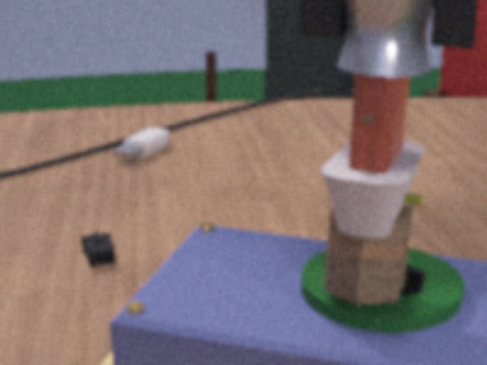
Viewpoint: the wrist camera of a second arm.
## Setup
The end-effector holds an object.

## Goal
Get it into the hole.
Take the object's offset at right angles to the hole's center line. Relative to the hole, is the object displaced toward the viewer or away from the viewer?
Toward the viewer

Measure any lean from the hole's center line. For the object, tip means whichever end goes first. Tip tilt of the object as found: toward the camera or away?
As found, the tip is tilted 4.8° toward the camera.

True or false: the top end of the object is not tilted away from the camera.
False

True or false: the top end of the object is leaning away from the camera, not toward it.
True

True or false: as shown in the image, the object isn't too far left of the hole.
False

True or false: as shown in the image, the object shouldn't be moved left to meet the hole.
True
